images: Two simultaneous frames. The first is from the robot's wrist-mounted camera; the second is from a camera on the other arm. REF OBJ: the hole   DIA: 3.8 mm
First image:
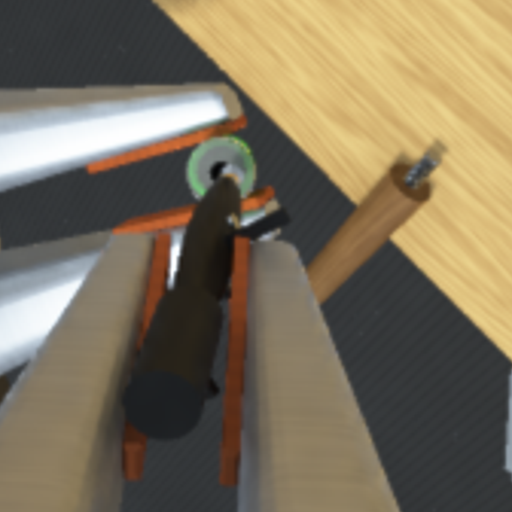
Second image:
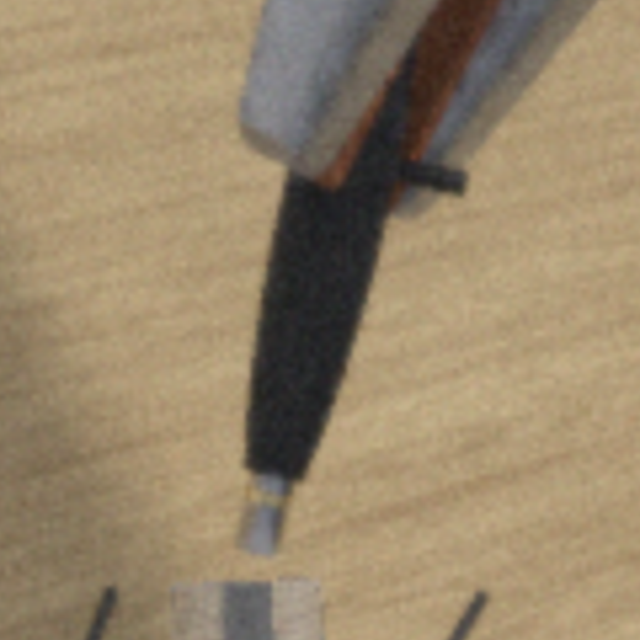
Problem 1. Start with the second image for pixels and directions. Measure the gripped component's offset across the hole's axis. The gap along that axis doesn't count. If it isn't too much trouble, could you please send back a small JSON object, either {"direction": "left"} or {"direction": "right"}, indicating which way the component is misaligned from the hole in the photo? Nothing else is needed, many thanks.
{"direction": "right"}
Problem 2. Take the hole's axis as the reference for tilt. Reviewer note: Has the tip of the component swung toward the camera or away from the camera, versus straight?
The tip has swung 13° away from the camera.
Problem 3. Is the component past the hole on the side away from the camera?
Yes
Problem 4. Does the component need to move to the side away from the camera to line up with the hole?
No
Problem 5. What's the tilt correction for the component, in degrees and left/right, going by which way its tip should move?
14° right
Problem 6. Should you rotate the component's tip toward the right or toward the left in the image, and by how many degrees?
Toward the right, 14°
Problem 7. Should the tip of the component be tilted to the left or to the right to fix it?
The tip should be tilted to the right.
